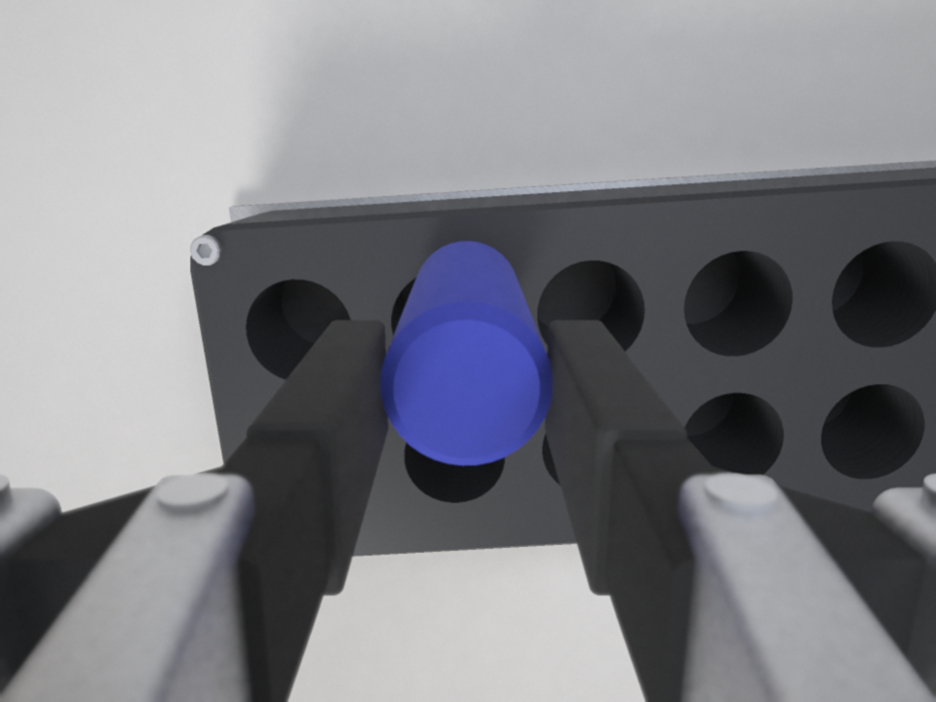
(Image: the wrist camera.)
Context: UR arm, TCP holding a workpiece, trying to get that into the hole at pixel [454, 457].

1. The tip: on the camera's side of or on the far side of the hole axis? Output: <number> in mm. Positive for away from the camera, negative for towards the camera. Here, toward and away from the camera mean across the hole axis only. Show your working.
Tip at (466, 291), hole at (454, 457)
Gap along the axis ≈ 3.7 mm
Pushed straight in, it lands at (466, 288)
Its miss has a component of 168.6 px towards the camera
Scale that way ≈ 3.85 px/mm
Offset = 168.6 / 3.85 = 43.8 mm
Answer: -43.8

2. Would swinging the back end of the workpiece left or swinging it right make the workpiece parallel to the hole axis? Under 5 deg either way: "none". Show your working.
Tip at (466, 291)
50 mm back along its center line: (466, 349)
If it were straight, that would be at (466, 349)
The difference has a component of 0.1 px left
At about 6.06 px/mm, that's 0.1 / 6.06 = 0.0 mm
Its back end leans asin(0.0 / 50) = 0° that way
Answer: none

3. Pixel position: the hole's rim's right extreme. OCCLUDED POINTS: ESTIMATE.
(505, 458)

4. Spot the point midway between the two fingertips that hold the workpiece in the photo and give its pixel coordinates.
(466, 378)

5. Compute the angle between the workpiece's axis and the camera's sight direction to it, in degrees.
11

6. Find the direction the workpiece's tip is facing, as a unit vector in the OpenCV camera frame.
[0.00, -0.27, 0.96]

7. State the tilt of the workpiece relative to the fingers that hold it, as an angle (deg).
0
